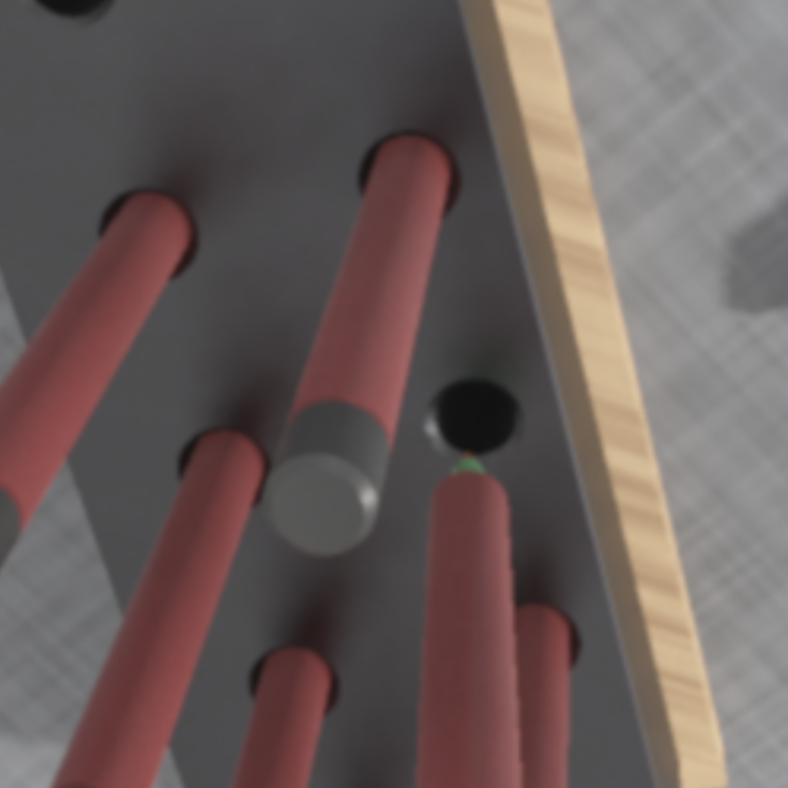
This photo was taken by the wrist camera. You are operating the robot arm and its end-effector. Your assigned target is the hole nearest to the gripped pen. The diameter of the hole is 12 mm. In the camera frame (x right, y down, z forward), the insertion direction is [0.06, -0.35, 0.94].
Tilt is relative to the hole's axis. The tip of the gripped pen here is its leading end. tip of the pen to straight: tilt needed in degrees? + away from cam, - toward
-5.2°

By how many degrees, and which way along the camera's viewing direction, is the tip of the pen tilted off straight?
5.2° away from the camera

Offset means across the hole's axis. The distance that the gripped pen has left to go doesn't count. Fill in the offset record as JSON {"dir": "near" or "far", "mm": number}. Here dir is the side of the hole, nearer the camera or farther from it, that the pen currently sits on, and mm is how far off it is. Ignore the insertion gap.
{"dir": "far", "mm": 4.2}

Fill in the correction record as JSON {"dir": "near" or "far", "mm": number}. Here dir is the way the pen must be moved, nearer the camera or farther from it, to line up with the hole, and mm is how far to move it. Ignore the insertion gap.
{"dir": "near", "mm": 4.2}

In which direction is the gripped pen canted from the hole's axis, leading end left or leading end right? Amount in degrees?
left, 2.8 degrees

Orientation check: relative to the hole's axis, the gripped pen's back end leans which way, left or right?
right
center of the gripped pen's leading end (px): [468, 456]
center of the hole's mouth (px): [474, 422]
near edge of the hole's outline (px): [479, 385]
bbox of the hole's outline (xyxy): [433, 385, 515, 459]
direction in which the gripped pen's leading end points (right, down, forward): [0.00, -0.27, 0.96]
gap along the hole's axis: 2.7 mm
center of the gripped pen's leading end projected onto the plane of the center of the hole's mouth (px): [469, 447]
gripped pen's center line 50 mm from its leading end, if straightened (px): [443, 653]
